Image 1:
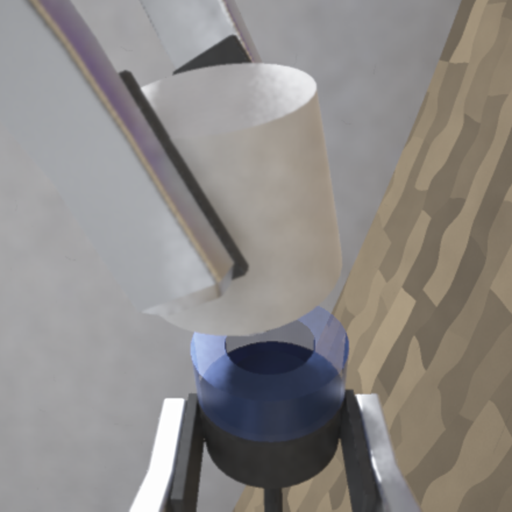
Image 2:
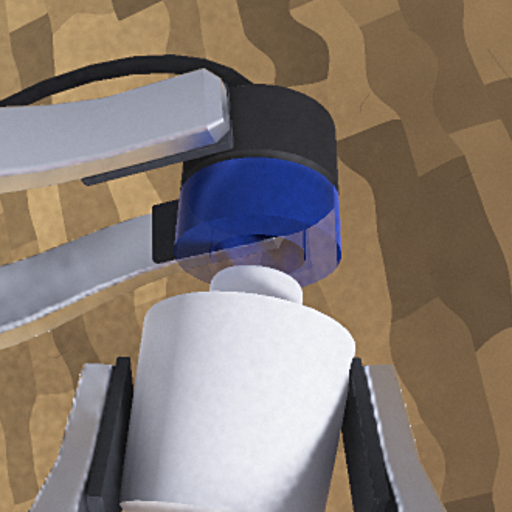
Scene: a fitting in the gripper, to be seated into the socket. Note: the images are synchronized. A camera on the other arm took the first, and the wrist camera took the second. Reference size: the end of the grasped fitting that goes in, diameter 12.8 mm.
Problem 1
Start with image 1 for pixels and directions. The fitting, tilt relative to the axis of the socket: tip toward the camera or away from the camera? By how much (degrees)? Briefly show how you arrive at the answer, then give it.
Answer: If it were straight, the fitting would be seen about 52° from end-on
It's seen about 48° from end-on
Its tail end leans 52 - 48 = 4° toward the camera, so its tip points away from the camera
Answer: away, 4 degrees

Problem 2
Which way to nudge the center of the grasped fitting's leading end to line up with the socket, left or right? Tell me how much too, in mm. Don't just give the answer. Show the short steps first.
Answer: Tip at [248, 306], socket at [269, 342]
Gap along the axis ≈ 6.3 mm
Pushed straight in, it lands at [250, 338]
Its miss has a component of 19.2 px left
Scale that way ≈ 6.46 px/mm
Offset = 19.2 / 6.46 = 3.0 mm
Answer: right, 3.0 mm

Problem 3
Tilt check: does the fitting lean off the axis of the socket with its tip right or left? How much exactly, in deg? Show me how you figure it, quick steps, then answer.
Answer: Tip at [248, 306]
30 mm back along its center line: [216, 118]
If it were straight, that would be at [239, 109]
The difference has a component of 22.0 px left
At about 8.31 px/mm, that's 22.0 / 8.31 = 2.6 mm
Its tail end leans asin(2.6 / 30) = 5° that way, so its tip points right
Answer: right, 5 degrees

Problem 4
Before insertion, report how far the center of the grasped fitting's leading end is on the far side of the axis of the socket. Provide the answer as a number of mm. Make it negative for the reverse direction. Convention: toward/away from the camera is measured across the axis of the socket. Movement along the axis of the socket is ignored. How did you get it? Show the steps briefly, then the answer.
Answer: Image 1: tip at [248, 306], socket at [269, 342]
Image 2: tip at [257, 287], socket at [257, 257]
Let g be the gap along the axis, d the offset away from image 1's camera, and s the offset to the right in image 1
s ≈ -3.0 mm
In image 1 it looks 5.4 mm out along the axis: 0.75 g + 0.67 d + 0.02 s = 5.4
In image 2 it looks 0.1 mm across the axis (right is positive): 0.94 d + 0.33 s = 0.1
Solving: g = 6.2 mm, d = 1.2 mm
Answer: +1.2
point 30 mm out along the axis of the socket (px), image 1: [265, 160]
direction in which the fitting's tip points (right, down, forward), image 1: [0.11, 0.83, 0.54]
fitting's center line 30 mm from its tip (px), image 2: [222, 501]
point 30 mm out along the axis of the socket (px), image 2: [250, 461]
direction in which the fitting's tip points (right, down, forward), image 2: [0.16, -0.74, 0.65]
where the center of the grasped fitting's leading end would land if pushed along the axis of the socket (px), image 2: [258, 247]

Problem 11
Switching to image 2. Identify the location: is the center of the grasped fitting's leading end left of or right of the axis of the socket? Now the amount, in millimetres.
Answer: right, 0.1 mm
